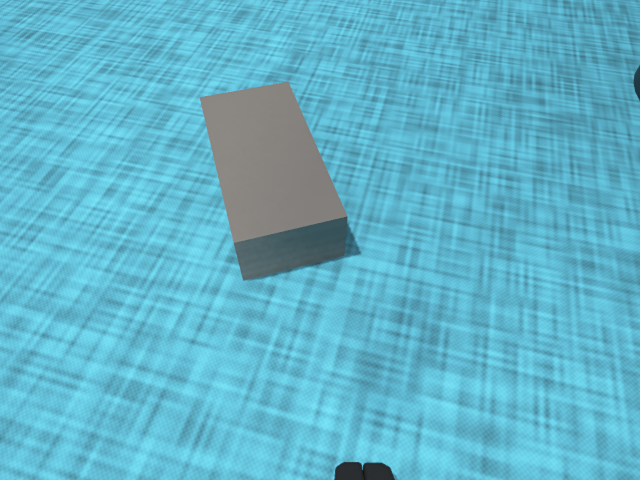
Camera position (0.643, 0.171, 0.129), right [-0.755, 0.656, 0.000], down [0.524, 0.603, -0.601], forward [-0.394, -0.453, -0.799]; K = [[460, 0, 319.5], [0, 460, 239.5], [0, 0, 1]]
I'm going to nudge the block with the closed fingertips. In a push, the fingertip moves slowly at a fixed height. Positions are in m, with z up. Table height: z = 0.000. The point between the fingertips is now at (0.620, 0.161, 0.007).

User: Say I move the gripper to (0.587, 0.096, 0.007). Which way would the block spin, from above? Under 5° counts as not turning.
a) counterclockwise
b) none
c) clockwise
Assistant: b

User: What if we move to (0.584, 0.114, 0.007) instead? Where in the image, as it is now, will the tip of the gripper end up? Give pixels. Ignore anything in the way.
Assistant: (342, 264)
